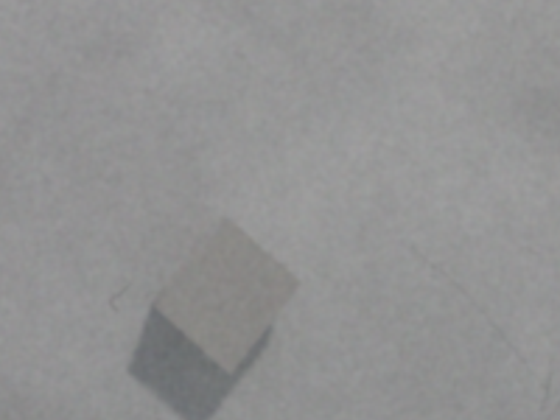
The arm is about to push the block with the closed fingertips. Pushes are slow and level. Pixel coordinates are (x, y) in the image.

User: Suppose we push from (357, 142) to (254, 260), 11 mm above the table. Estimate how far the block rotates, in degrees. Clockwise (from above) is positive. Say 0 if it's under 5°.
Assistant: 0
